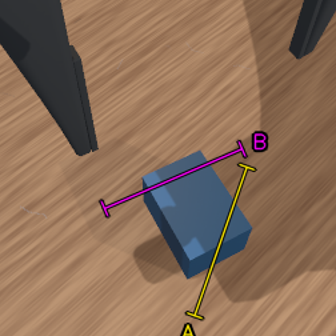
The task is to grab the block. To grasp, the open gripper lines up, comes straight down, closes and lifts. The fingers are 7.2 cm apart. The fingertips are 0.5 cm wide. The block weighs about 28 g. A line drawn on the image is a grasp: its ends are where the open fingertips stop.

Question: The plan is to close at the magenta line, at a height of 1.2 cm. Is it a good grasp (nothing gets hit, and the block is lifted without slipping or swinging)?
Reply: Yes.
